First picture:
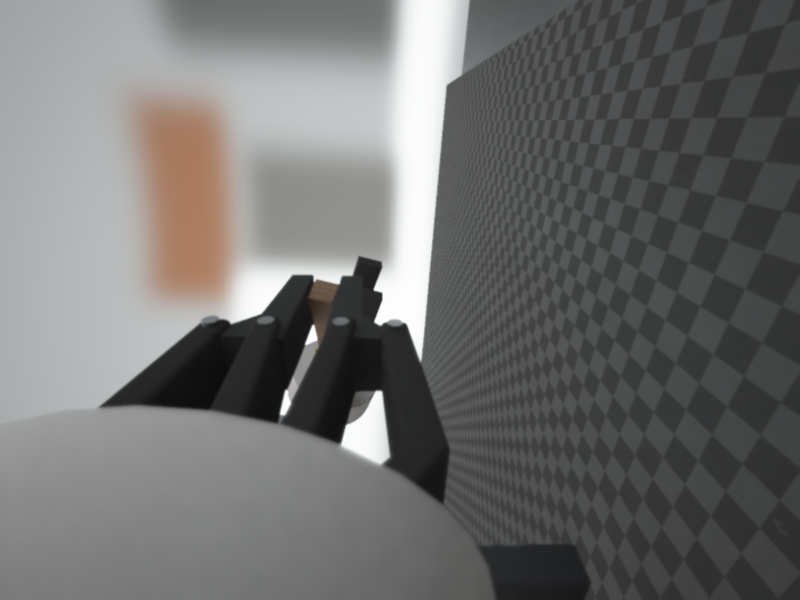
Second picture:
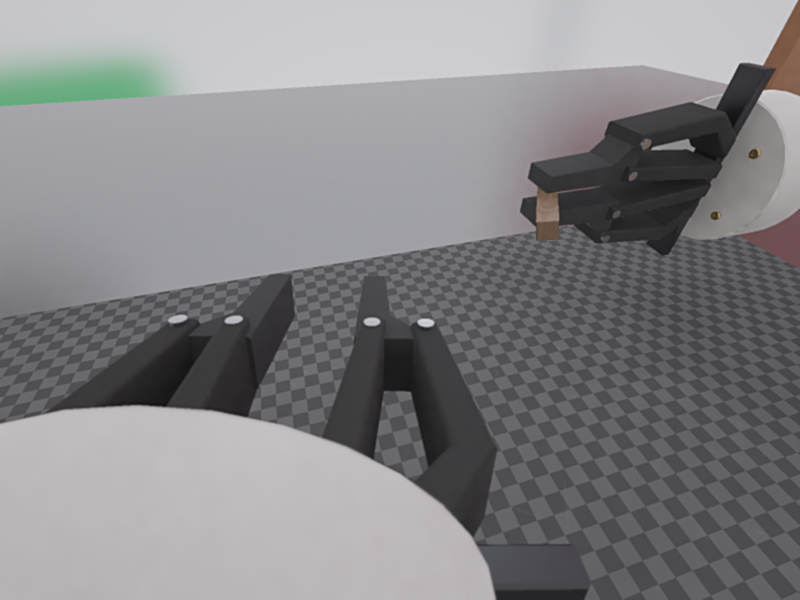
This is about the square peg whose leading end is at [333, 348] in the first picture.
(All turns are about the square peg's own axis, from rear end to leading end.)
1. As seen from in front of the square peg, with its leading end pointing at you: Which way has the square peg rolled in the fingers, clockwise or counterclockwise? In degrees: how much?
Counterclockwise, 13.0 degrees
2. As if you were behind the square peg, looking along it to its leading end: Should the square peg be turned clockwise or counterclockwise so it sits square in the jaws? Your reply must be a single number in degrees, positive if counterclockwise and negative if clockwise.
13.0
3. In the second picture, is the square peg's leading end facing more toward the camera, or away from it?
Toward
